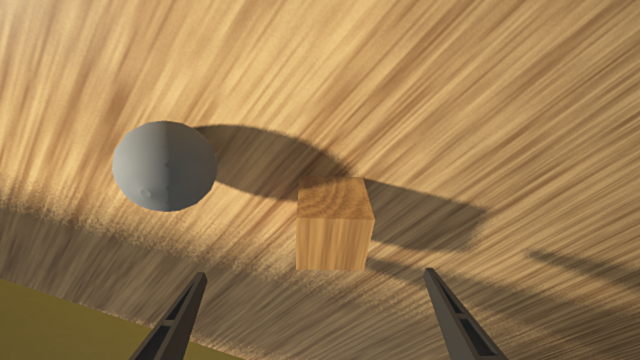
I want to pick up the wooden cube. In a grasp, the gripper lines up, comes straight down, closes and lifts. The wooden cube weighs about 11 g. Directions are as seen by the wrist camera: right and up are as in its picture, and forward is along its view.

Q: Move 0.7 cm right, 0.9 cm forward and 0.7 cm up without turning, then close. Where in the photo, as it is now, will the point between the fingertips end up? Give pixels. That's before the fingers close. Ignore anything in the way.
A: (333, 250)

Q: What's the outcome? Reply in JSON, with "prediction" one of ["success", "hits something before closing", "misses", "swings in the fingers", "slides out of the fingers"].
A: {"prediction": "success"}

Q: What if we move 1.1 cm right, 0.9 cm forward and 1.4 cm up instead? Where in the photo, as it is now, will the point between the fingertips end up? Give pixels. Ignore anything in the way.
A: (342, 234)

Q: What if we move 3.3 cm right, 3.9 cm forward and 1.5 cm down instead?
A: (378, 275)
